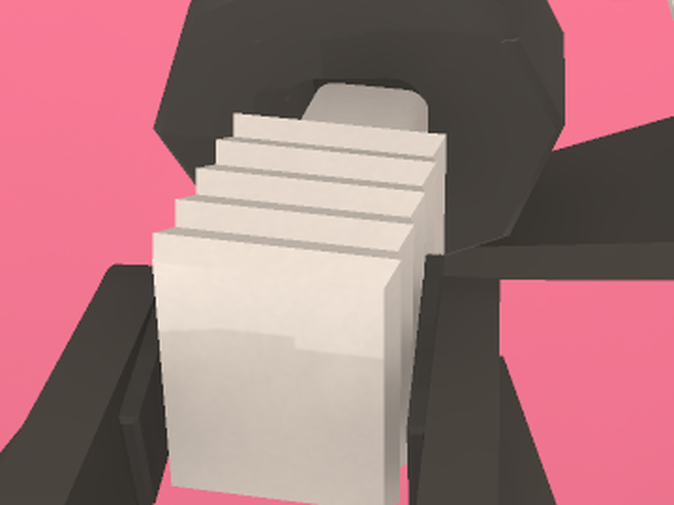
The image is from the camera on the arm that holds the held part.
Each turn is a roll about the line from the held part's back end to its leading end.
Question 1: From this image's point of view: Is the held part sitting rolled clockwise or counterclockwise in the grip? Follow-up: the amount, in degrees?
0 degrees

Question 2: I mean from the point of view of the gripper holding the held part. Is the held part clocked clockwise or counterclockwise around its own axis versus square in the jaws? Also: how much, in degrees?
0 degrees

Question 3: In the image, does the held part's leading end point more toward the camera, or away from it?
Away

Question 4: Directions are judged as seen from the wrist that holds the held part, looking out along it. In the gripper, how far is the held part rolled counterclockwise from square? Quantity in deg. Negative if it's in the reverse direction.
0
